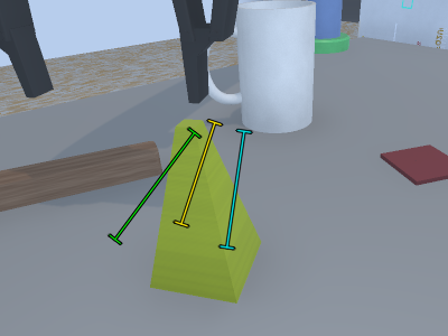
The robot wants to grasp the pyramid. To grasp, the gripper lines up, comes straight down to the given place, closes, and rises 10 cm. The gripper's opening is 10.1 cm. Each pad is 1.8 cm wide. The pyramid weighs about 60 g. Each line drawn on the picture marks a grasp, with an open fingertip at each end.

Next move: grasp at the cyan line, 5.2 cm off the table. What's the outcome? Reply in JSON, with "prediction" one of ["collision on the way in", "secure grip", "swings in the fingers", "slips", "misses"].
{"prediction": "slips"}
